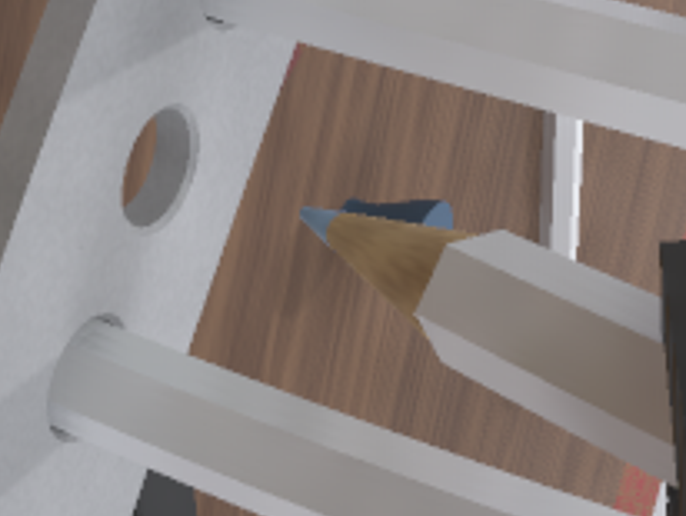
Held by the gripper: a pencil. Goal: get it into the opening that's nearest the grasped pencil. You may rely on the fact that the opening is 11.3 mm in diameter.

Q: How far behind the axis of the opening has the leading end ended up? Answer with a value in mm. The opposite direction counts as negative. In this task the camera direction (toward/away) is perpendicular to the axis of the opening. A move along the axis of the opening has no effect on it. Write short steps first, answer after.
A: Leading end at (304, 212), opening at (161, 170)
Gap along the axis ≈ 16.9 mm
Pushed straight in, it lands at (138, 157)
Its miss has a component of 25.9 px toward the viewer
Scale that way ≈ 5.64 px/mm
Offset = 25.9 / 5.64 = 4.6 mm
So: -4.6

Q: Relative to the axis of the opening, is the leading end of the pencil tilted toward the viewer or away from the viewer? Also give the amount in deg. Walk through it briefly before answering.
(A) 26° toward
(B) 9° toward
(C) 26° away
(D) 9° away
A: If it were straight, the pencil would be seen about 66° from end-on
It's seen about 40° from end-on
Its rear end leans 66 - 40 = 26° toward the viewer, so its leading end points away from the viewer
So: C

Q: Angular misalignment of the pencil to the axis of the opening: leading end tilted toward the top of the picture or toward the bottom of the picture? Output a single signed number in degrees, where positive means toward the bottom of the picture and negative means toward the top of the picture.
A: -6
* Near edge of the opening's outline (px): (131, 159)
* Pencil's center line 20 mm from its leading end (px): (460, 290)
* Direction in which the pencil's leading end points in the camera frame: [-0.65, -0.22, 0.72]
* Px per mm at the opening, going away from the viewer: 5.5
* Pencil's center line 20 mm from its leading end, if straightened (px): (526, 283)
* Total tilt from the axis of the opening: 27°
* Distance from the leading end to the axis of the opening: 4.6 mm
